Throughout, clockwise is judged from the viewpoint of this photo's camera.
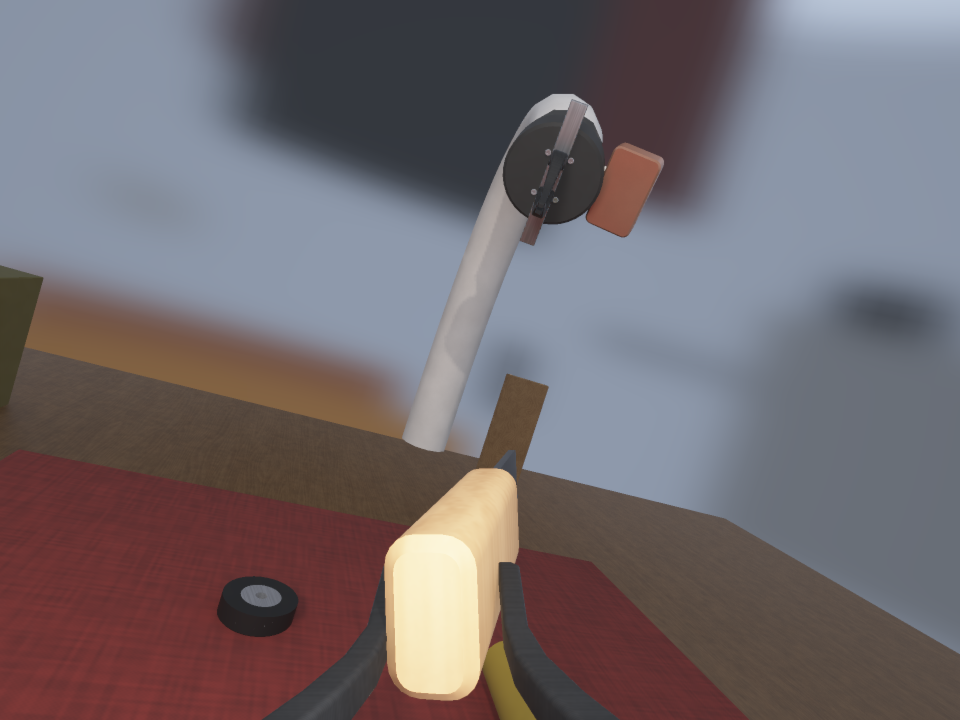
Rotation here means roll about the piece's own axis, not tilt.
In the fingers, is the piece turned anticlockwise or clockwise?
Anticlockwise

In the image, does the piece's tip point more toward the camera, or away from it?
Away
